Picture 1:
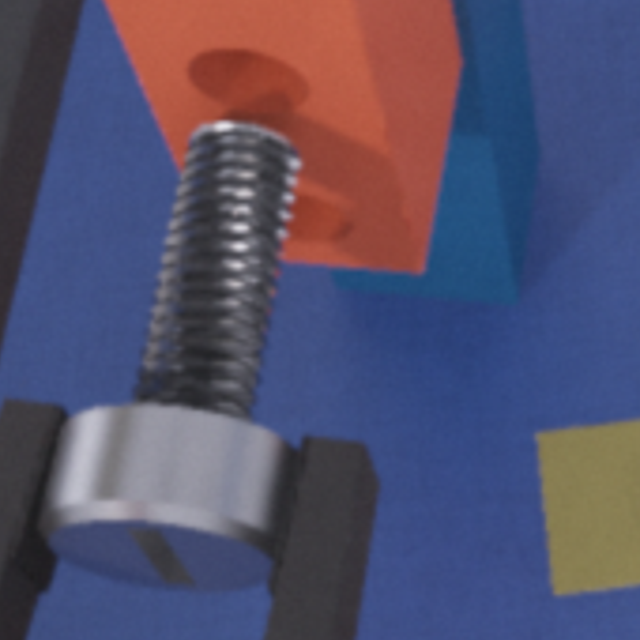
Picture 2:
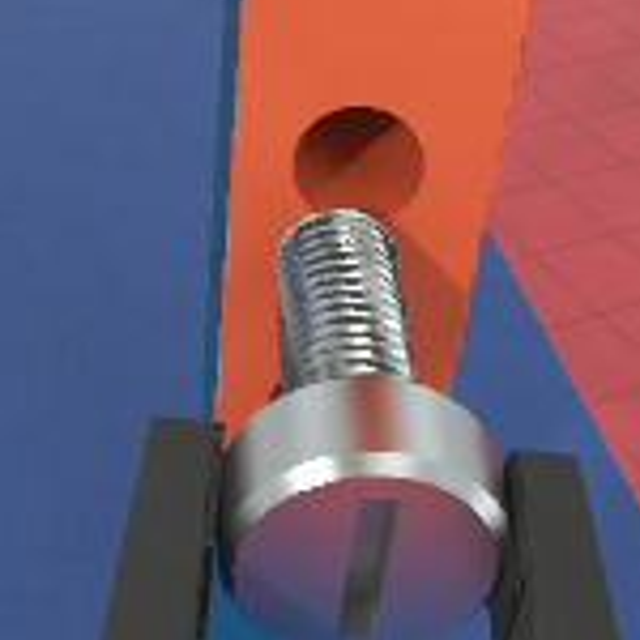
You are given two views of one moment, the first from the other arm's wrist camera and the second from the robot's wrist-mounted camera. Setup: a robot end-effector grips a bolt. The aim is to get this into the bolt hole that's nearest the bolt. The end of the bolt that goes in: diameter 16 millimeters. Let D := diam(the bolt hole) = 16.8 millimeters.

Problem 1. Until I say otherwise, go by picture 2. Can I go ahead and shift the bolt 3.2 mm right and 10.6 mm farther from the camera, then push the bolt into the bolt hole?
Not yet. That move goes the wrong way. Swing the bolt's tail end 3 degrees left, pivoting on its tip. Shift the bolt 3.2 mm right and 10.6 mm closer to the camera. Then slide it straight in.
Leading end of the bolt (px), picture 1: [245, 146]
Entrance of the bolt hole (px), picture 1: [248, 81]
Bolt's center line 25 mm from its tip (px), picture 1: [210, 316]
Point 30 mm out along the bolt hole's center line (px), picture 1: [194, 288]
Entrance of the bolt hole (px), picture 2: [358, 167]
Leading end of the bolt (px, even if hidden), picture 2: [336, 257]
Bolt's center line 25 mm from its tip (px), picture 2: [347, 381]
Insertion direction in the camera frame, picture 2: [-0.02, -0.71, 0.70]
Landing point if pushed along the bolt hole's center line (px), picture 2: [335, 240]
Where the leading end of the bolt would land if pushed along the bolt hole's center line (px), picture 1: [251, 122]
